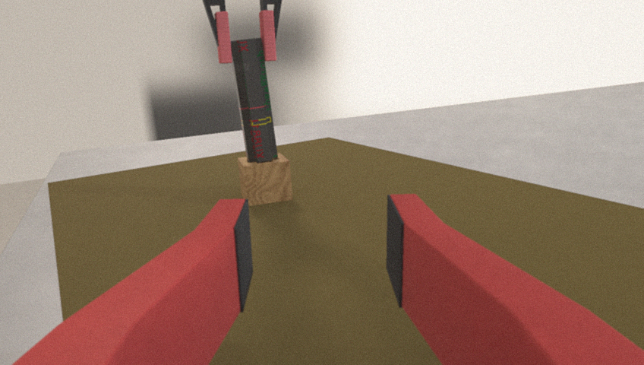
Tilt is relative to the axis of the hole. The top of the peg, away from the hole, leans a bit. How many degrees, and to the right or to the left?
3° to the left
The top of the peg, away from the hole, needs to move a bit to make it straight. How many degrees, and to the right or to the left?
3° to the right
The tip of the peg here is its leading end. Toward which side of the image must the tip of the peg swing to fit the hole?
Left
